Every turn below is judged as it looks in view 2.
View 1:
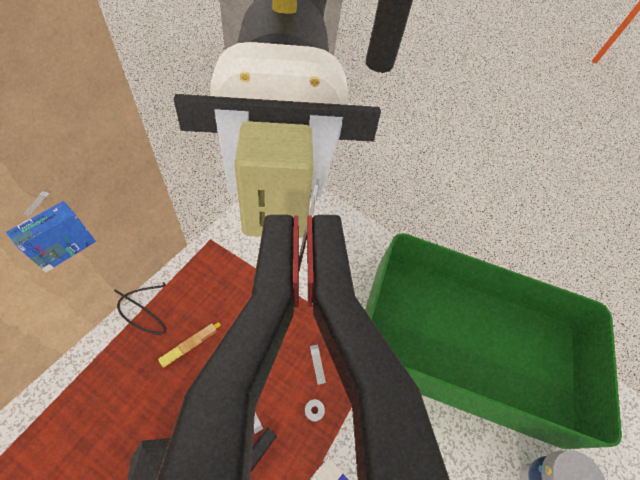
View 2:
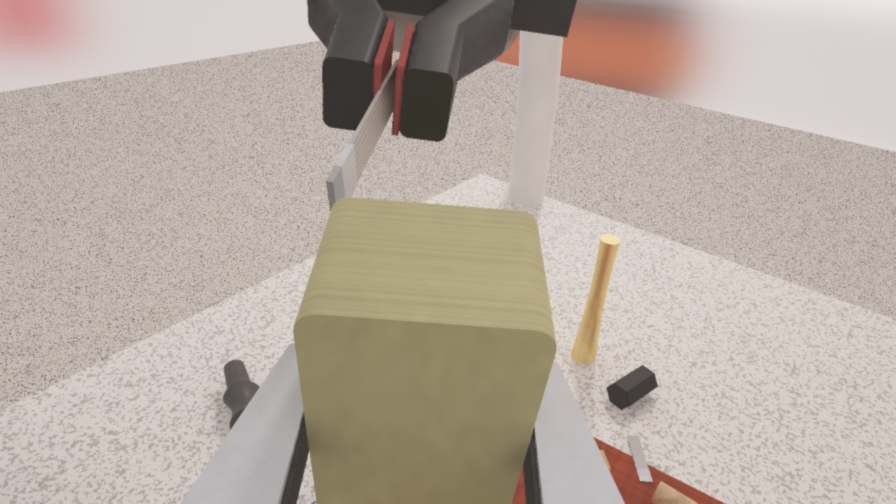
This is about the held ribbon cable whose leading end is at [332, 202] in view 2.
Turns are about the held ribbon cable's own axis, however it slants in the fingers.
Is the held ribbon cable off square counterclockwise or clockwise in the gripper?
Counterclockwise
